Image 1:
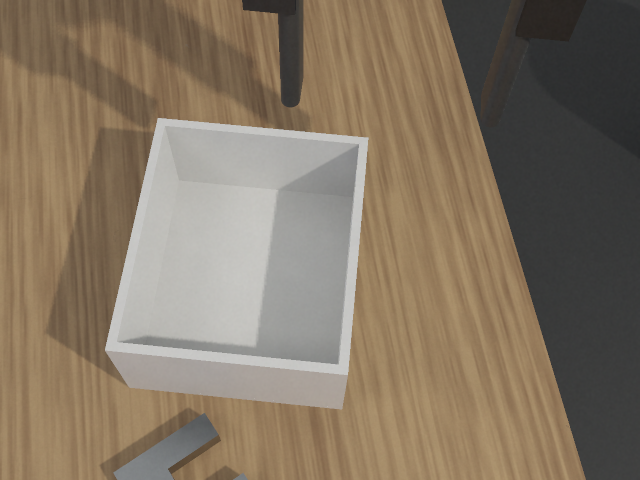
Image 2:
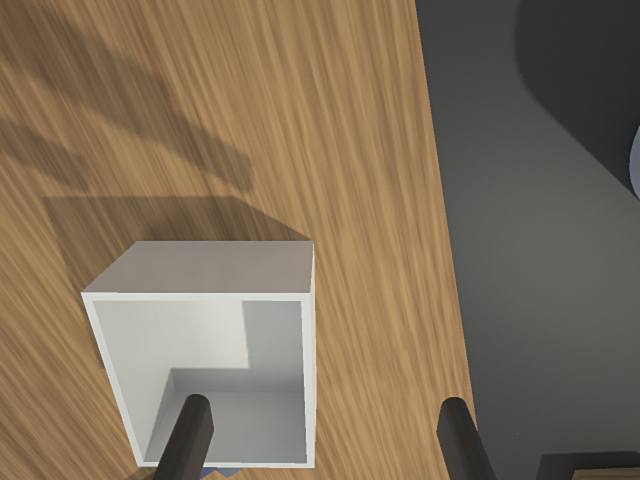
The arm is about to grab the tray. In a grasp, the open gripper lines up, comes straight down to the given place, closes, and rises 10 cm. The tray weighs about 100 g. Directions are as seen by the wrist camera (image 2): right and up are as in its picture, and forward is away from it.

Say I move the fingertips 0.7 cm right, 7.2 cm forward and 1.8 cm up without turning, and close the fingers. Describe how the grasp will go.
It's held firmly, and lifts cleanly.

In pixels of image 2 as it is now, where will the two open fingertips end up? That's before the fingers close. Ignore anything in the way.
(265, 313) and (406, 314)

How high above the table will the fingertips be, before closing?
2.9 cm
